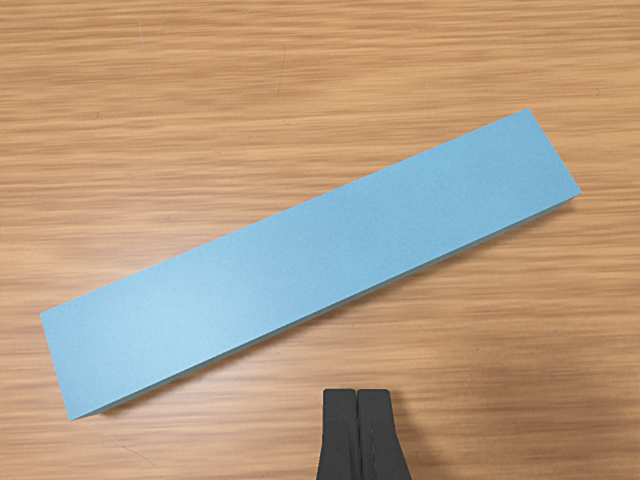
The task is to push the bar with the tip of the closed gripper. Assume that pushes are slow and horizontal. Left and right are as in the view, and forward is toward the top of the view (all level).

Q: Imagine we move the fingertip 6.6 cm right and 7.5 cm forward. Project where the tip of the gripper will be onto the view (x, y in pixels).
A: (586, 123)

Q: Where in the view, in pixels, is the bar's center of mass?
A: (318, 257)

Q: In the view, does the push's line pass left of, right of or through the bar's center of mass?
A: Right of it

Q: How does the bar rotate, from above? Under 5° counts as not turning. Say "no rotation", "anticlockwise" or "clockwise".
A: anticlockwise
